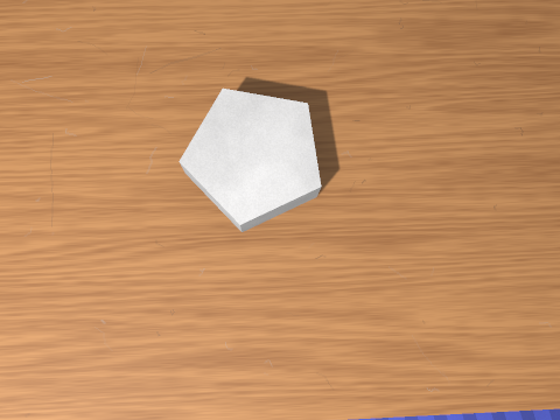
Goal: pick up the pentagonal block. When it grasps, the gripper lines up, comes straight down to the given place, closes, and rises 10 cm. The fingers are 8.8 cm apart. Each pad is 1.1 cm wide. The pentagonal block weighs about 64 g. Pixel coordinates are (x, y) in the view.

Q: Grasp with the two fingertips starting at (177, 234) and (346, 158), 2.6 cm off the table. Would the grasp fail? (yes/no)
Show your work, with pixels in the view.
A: Way in: clear.
Between the pads: nothing. They close 0.3 cm short of it.
Answer: yes
